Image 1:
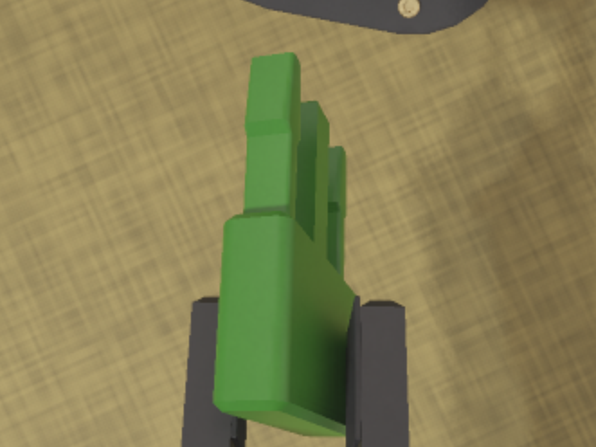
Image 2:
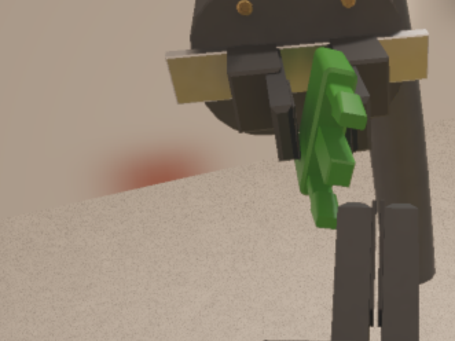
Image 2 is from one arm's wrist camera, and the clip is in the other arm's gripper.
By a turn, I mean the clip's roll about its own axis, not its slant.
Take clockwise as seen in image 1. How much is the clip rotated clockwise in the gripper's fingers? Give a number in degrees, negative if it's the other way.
-17
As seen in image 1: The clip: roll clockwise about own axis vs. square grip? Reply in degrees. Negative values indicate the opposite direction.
-17
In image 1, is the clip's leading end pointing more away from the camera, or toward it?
away
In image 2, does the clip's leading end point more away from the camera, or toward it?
toward
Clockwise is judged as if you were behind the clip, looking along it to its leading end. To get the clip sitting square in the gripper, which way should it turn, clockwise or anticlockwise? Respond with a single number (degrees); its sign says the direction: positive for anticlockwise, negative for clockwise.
-17
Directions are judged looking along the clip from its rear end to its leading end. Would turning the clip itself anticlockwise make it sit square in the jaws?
no
